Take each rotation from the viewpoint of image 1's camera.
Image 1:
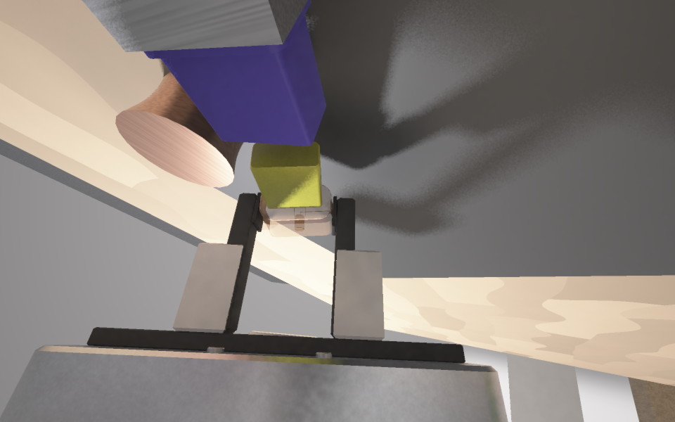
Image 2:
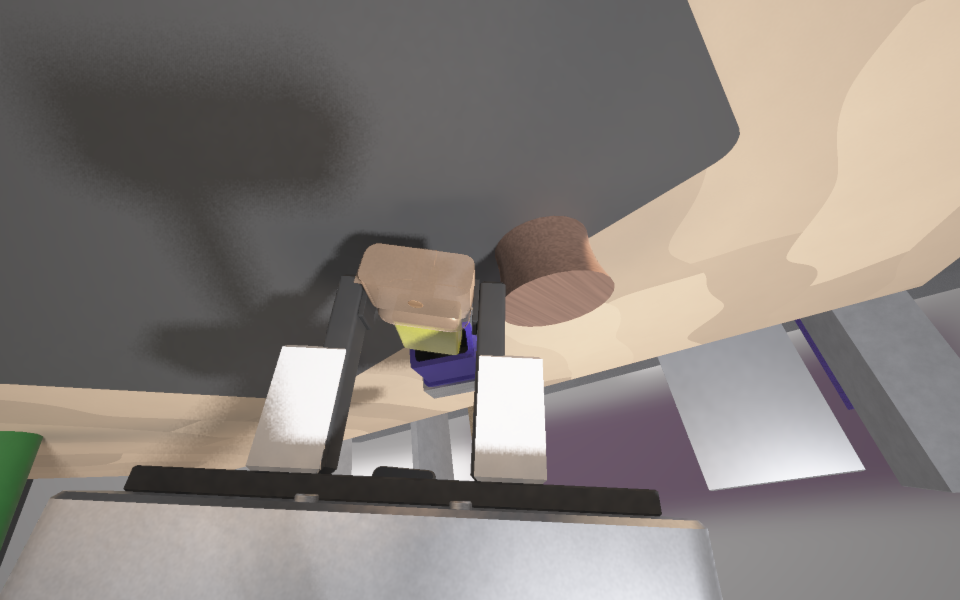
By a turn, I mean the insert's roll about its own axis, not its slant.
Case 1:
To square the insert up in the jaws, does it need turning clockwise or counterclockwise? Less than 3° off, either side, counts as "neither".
clockwise
